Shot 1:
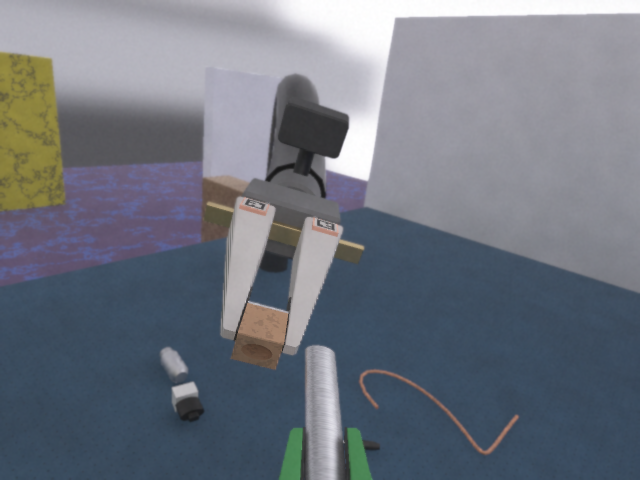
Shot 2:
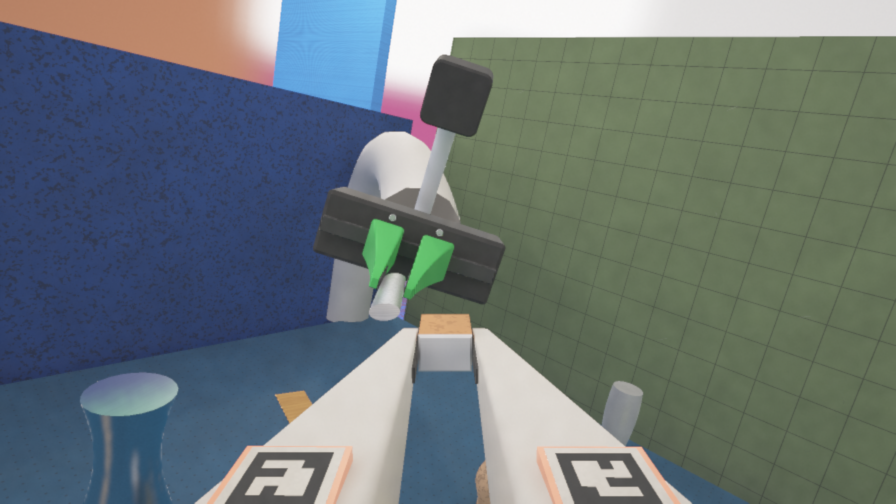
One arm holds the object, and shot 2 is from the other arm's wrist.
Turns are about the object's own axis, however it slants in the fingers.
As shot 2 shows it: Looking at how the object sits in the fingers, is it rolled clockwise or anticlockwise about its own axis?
Anticlockwise
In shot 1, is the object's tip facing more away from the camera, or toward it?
Away
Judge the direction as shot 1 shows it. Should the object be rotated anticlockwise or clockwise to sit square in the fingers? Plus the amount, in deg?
Anticlockwise, 20°
